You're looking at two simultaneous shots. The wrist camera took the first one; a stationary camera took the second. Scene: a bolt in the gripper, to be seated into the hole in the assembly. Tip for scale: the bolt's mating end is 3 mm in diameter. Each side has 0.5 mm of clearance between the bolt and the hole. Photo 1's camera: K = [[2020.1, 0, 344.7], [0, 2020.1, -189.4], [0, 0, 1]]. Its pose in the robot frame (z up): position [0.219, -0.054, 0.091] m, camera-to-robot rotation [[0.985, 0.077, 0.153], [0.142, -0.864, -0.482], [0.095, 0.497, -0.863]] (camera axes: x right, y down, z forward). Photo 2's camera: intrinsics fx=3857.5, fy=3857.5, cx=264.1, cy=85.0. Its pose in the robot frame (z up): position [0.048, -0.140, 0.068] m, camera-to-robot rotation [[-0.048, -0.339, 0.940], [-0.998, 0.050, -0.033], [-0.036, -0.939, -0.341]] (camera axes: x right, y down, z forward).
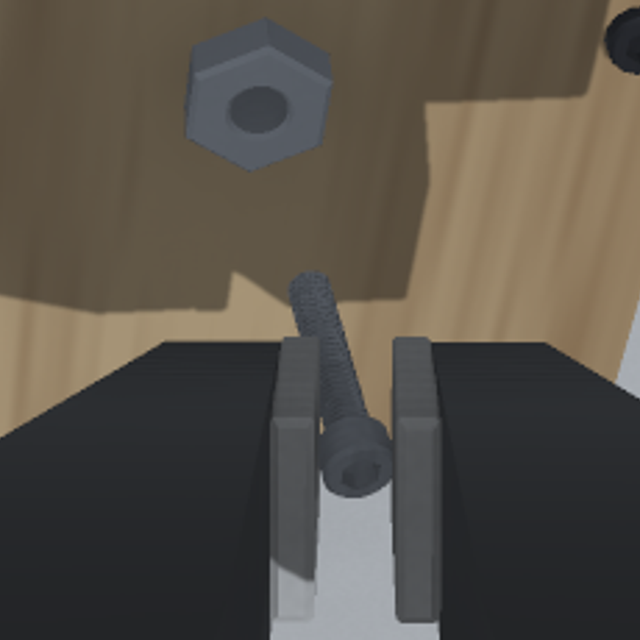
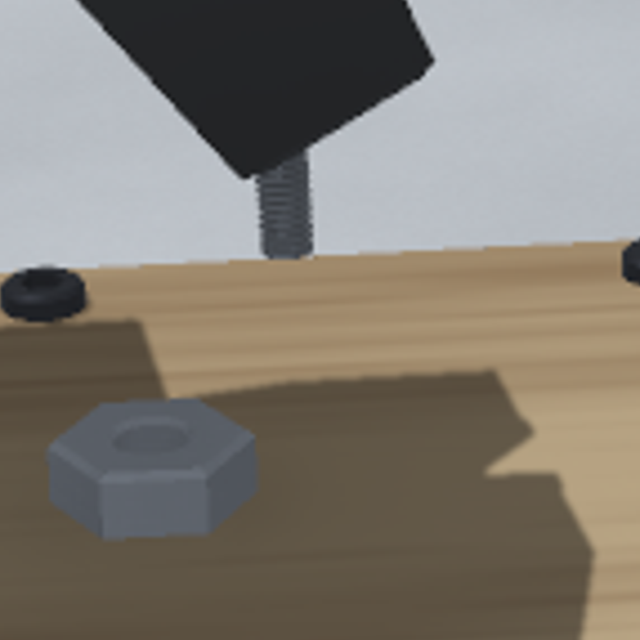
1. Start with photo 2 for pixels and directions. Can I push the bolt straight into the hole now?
Not yet. Tilt the bolt's tail end 6° toward the camera, pivoting on its leading end. Move the bolt 0.0077 m left and 0.0040 m toward the camera. Then slide it straight in.
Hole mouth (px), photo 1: (259,113)
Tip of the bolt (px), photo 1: (308,286)
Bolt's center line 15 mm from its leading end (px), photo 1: (354,452)
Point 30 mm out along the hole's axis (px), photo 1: (290,444)
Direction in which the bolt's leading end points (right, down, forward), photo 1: [-0.21, -0.49, 0.85]
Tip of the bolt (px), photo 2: (287,252)
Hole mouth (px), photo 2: (151,435)
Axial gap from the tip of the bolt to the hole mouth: 0.0085 m
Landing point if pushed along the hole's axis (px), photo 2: (292,397)
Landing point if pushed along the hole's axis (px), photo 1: (298,203)
